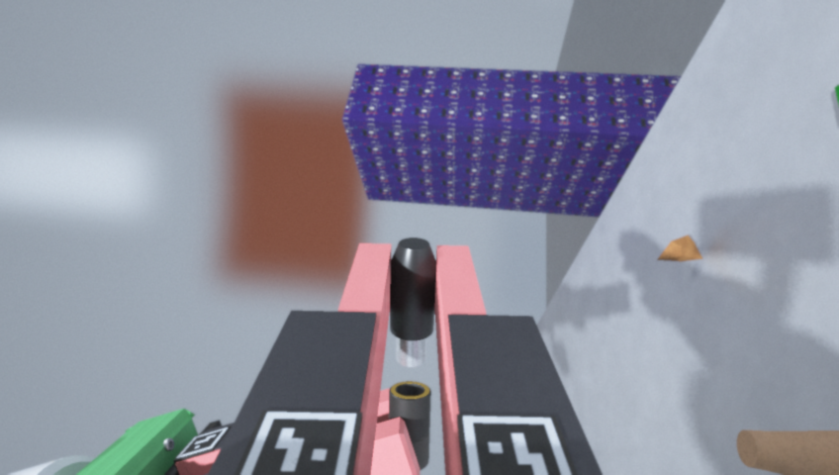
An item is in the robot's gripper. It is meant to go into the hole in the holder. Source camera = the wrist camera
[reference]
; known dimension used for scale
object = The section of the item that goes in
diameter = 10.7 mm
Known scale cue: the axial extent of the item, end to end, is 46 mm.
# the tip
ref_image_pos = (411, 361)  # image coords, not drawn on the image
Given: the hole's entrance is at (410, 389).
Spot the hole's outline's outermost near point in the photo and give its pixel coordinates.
(410, 396)
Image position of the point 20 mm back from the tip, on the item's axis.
(412, 313)
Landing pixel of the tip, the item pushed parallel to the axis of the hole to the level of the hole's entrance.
(410, 391)
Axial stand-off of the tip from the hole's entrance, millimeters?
12 mm
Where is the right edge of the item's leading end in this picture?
(421, 361)
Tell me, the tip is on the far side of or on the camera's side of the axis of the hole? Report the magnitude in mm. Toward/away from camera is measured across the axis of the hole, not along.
2 mm to the camera's side
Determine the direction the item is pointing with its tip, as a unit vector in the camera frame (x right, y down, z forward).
[-0.03, 0.93, 0.37]
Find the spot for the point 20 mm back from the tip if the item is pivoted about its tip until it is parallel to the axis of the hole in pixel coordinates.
(412, 306)
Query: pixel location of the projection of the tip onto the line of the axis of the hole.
(410, 359)
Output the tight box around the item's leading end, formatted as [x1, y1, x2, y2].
[400, 354, 421, 367]
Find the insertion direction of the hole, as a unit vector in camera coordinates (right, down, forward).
[-0.03, 0.99, 0.11]
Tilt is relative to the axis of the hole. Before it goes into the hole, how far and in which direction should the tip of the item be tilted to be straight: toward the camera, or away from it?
16° toward the camera
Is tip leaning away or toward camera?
away
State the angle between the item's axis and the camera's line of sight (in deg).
52
